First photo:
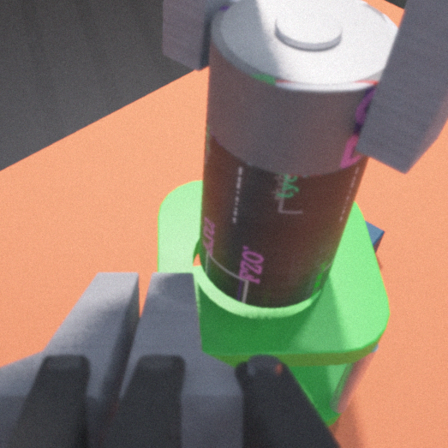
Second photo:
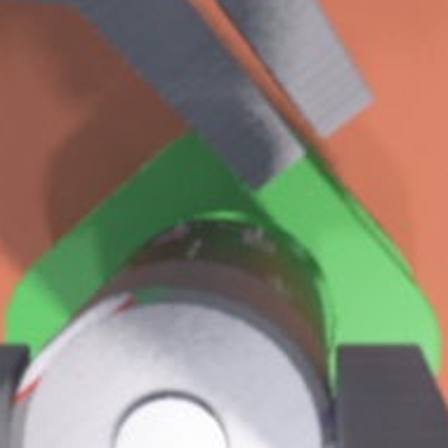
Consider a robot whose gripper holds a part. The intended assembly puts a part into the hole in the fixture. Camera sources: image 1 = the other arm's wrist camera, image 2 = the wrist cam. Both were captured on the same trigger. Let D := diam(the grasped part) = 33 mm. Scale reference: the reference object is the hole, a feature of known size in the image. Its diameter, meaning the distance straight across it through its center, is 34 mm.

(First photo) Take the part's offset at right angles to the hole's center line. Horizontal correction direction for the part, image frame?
left
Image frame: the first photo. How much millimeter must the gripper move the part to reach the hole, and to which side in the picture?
0.9 mm to the left
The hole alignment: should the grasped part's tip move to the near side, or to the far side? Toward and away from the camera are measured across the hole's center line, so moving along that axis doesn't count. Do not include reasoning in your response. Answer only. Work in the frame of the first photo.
far side
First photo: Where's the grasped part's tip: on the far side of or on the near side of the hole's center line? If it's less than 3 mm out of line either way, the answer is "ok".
ok
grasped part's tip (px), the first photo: (264, 252)
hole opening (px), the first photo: (259, 261)
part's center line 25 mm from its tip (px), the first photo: (278, 181)
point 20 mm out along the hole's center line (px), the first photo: (269, 208)
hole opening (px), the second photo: (224, 322)
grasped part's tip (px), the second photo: (215, 327)
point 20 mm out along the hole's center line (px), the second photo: (215, 350)
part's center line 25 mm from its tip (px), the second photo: (201, 366)
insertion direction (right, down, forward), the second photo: [0.00, -0.13, 0.99]
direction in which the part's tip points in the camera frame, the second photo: [0.00, -0.13, 0.99]
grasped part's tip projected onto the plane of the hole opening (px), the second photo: (217, 320)
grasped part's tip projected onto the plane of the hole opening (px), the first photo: (262, 264)
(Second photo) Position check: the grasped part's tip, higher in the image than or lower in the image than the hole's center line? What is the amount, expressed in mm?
0.2 mm higher
